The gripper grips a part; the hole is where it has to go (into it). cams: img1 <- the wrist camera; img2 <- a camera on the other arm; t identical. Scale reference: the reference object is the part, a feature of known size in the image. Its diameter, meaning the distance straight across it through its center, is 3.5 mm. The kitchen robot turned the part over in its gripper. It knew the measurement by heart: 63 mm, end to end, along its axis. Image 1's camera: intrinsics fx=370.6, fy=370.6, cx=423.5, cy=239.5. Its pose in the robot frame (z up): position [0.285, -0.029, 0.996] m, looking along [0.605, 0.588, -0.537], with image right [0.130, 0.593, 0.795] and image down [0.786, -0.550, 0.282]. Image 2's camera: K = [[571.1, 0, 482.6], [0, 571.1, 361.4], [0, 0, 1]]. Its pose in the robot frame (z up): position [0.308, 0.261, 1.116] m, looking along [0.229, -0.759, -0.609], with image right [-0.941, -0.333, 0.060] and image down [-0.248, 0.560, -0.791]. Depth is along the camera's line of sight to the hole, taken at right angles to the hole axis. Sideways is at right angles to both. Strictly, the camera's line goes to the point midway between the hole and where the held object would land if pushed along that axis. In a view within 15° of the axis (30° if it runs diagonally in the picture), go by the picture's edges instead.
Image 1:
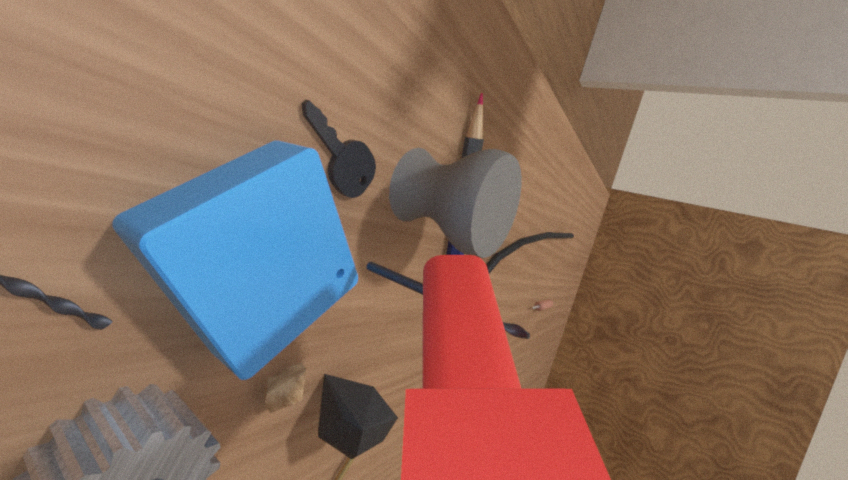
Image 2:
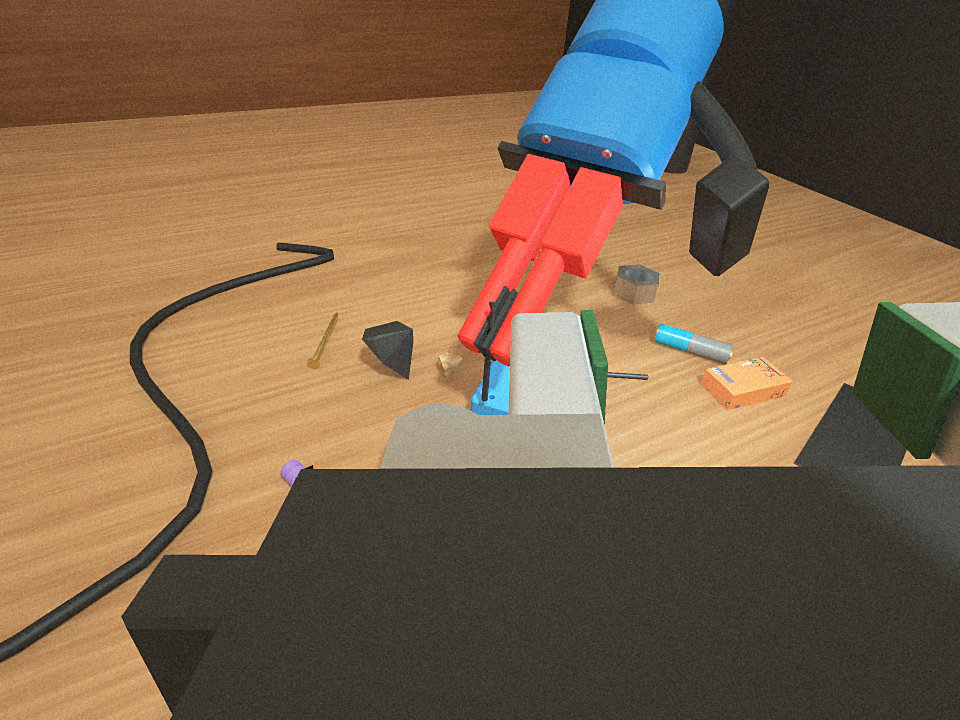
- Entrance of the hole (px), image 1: (340, 273)
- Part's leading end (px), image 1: (369, 265)
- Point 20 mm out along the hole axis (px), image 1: (380, 293)
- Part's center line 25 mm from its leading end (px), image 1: (422, 289)
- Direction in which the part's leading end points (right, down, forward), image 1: [-0.80, -0.28, 0.54]
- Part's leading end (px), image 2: (484, 399)
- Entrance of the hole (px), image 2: (491, 396)
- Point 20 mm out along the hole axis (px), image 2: (494, 369)
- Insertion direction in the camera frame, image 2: [-0.06, 0.79, 0.61]
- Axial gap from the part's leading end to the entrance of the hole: 5 mm
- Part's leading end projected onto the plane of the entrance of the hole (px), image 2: (483, 406)
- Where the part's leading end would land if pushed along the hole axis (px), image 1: (359, 261)
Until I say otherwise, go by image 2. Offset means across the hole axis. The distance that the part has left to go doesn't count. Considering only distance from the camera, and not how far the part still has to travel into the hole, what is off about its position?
It is too close to the camera
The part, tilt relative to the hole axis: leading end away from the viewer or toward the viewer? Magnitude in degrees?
0.1 degrees away
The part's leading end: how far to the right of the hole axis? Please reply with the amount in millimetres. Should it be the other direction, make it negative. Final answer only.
-4
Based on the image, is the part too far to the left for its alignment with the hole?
Yes
